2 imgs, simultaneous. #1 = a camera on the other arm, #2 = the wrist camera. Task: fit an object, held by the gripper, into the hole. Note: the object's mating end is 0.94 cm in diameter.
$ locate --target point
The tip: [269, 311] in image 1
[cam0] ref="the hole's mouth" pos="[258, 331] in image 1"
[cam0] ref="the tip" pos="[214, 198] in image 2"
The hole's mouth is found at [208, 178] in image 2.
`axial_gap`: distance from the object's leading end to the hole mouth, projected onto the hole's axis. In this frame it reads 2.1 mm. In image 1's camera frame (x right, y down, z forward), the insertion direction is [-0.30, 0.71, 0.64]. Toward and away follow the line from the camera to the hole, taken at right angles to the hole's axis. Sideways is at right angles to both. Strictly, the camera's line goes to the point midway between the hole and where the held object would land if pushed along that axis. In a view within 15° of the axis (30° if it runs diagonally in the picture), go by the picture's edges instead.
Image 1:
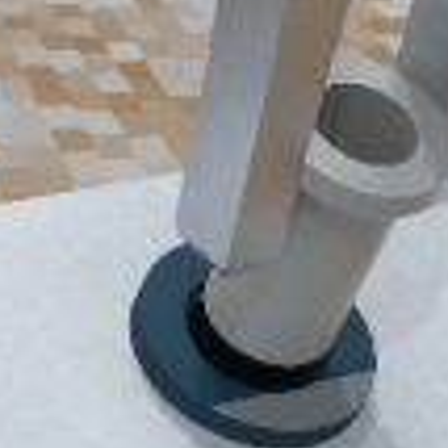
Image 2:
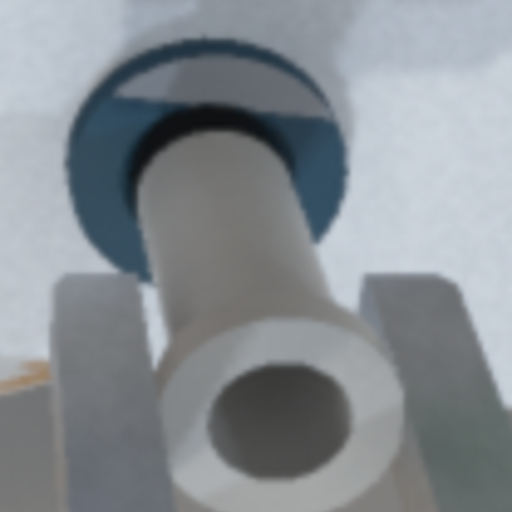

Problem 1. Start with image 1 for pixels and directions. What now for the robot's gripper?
It's lined up and straight, so guide it straight in.
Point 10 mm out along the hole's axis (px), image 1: [308, 232]
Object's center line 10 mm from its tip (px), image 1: [319, 212]
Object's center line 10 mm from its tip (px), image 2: [247, 310]
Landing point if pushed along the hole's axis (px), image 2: [208, 177]
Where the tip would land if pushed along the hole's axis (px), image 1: [259, 332]
